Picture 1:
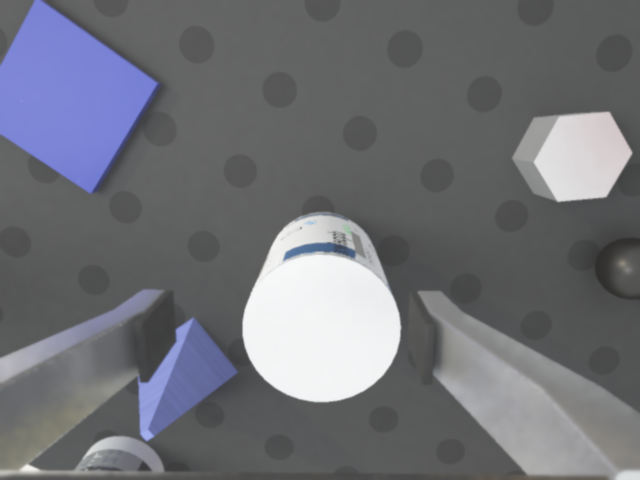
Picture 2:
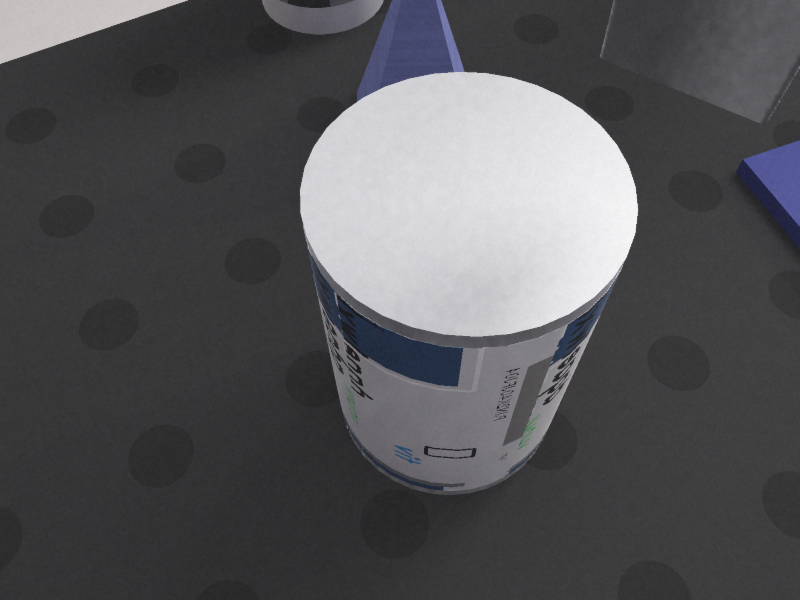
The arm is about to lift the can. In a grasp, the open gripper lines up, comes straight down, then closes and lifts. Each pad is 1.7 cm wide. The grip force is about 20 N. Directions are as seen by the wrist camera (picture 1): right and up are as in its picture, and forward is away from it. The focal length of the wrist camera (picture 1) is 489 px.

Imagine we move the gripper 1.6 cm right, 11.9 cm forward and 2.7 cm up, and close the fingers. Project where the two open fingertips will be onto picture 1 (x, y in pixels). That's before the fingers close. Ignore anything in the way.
(270, 232) and (398, 232)

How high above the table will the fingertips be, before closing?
6.3 cm

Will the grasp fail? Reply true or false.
true
